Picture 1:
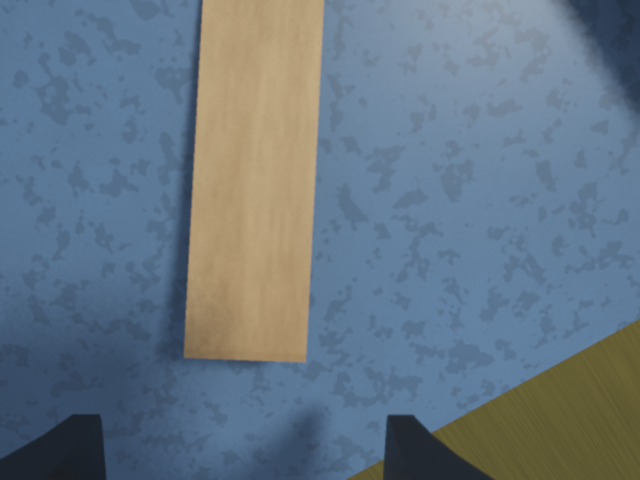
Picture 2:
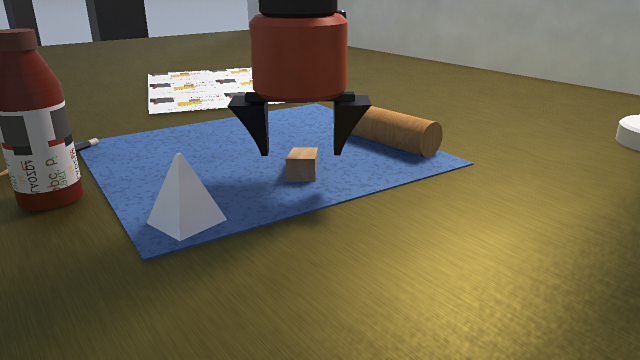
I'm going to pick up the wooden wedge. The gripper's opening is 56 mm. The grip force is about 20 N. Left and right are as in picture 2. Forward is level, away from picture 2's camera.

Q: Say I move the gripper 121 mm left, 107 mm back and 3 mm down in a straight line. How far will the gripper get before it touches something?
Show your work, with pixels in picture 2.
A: Path of the gripper's tip: (301, 153) to (112, 214)
Height above the table: 33 mm to 29 mm
After 66 mm, a finger hits the pyramid at (182, 166).
Answer: About 66 mm
